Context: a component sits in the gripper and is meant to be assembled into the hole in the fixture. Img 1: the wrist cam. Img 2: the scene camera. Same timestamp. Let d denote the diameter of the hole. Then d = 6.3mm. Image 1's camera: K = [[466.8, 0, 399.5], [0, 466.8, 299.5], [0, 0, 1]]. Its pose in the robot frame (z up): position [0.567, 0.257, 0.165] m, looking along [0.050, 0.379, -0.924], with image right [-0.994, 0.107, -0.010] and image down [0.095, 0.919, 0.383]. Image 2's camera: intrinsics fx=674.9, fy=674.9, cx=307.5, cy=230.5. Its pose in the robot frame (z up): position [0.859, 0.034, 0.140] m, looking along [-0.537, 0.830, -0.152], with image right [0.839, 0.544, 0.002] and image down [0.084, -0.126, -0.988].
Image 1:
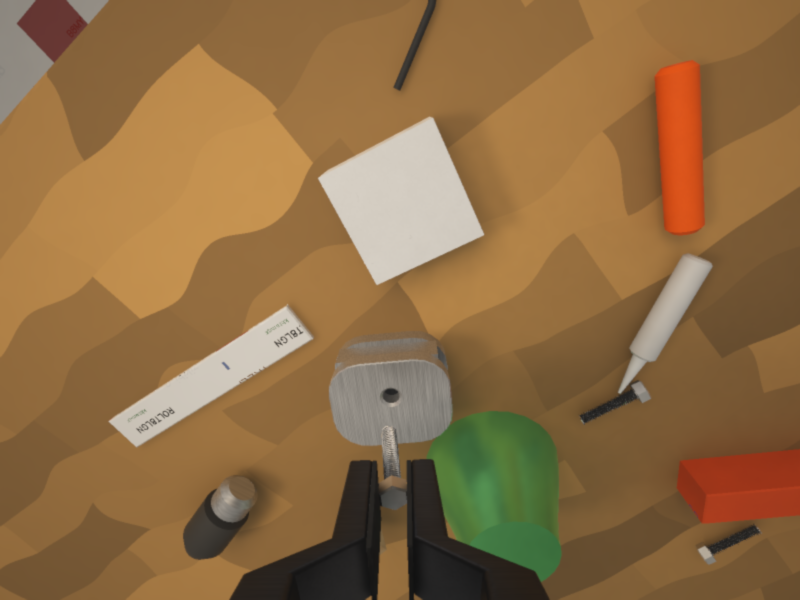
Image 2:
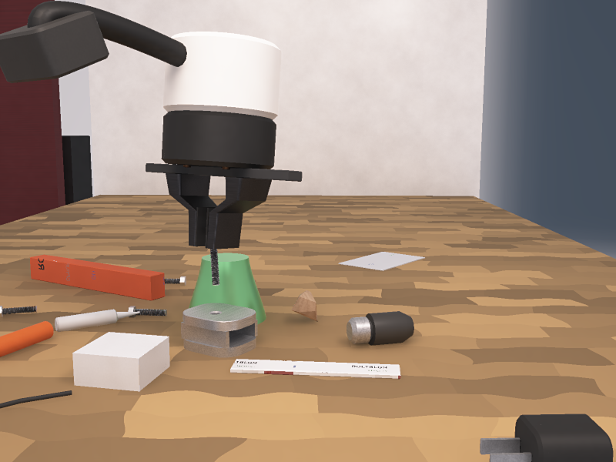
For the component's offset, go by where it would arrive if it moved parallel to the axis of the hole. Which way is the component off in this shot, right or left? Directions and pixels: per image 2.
It's off to the right.
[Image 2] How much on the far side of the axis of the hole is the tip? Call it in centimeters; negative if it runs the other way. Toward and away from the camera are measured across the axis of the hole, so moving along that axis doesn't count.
0.04
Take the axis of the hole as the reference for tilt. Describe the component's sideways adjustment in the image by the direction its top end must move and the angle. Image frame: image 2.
Right, 3°
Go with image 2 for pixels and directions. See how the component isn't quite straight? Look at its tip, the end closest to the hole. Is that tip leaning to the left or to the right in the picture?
Right
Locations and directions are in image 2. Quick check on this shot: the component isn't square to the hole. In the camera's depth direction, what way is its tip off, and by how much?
Toward the camera, 4°
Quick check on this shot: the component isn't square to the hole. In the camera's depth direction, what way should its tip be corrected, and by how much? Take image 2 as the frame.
Away from the camera, 4°
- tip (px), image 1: (388, 431)
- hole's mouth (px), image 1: (391, 397)
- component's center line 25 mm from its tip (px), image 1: (393, 490)
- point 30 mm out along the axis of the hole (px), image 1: (388, 454)
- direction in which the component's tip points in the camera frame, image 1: [-0.07, -0.40, 0.92]
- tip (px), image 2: (215, 284)
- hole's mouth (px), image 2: (215, 312)
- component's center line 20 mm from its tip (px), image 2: (213, 253)
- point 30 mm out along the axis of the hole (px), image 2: (214, 266)
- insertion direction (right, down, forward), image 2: [0.00, 0.99, 0.15]
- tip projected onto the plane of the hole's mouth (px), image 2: (216, 312)
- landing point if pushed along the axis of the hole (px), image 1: (390, 399)
